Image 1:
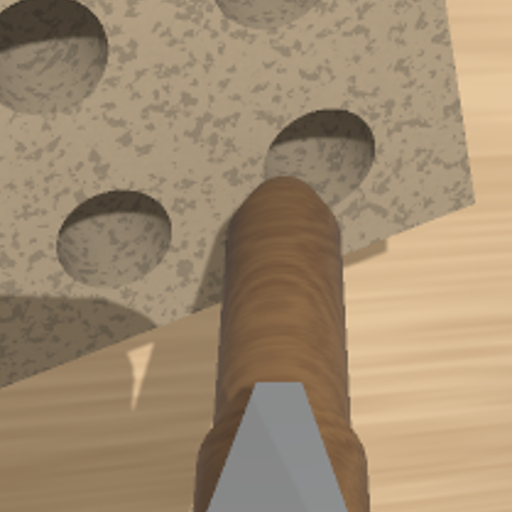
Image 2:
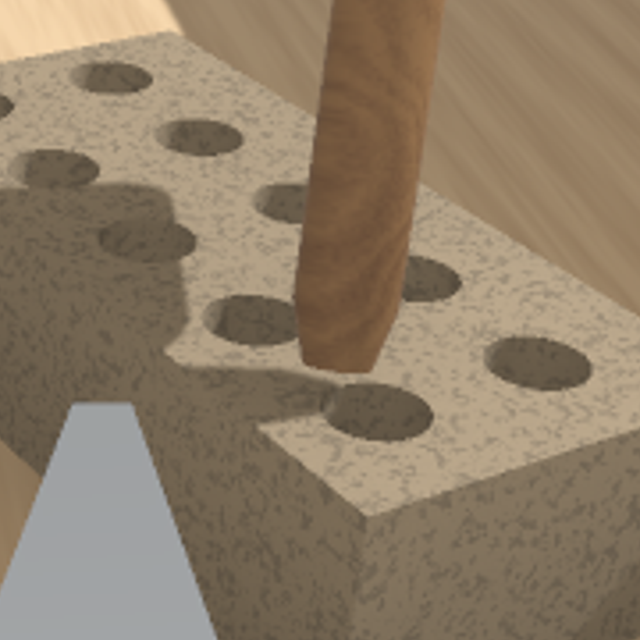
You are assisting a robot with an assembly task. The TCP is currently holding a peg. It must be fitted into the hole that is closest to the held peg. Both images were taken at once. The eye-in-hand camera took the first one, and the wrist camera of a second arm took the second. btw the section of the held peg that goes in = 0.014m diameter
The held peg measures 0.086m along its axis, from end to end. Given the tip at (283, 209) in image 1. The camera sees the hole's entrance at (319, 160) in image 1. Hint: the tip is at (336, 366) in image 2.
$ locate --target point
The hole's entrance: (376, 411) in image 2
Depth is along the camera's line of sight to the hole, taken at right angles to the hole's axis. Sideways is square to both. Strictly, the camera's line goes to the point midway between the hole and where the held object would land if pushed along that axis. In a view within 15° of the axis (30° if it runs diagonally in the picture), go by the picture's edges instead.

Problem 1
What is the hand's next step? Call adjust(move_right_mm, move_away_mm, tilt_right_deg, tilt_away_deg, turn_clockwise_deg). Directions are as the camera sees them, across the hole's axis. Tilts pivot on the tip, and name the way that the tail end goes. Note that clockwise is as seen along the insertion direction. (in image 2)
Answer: adjust(5.9, -3.6, 0, -21, 0)
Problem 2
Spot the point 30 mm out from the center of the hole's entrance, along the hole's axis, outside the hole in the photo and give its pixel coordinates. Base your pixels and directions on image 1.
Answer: (403, 307)
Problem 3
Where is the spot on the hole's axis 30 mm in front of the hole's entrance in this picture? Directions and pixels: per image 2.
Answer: (406, 200)
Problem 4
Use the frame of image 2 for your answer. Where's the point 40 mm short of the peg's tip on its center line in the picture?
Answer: (381, 53)
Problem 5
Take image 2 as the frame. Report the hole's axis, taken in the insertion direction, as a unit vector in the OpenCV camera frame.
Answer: [-0.04, 0.80, 0.59]
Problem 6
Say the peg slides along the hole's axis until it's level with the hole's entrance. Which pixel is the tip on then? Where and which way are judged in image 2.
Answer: (333, 392)
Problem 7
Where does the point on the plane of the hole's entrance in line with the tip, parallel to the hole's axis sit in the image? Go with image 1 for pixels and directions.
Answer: (274, 192)
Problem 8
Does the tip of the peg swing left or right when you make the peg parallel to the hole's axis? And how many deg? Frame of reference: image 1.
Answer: left, 11.9°
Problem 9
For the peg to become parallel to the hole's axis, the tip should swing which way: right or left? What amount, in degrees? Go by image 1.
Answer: left, 11.9°
